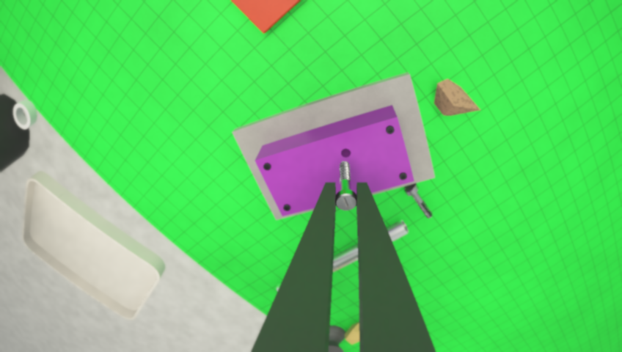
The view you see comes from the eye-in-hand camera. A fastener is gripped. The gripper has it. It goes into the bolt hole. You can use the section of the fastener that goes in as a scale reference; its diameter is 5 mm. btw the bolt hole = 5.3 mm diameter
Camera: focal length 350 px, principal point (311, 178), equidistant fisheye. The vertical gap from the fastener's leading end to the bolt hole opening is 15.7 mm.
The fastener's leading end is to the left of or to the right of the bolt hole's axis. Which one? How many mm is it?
left, 1 mm

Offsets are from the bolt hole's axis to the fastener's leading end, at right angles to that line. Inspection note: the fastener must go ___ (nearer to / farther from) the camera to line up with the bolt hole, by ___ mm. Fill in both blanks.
Farther from, 1 mm

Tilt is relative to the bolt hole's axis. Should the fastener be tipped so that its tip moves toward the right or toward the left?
Its tip should move toward the right.

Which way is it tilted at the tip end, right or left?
left

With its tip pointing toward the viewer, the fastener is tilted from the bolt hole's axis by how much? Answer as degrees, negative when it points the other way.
7.4

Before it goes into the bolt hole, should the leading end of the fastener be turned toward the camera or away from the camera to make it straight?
away
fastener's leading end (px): (344, 165)
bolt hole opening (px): (345, 153)
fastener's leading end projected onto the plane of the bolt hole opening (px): (344, 151)
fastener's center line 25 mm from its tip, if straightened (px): (344, 191)
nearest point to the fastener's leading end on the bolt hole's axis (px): (345, 166)
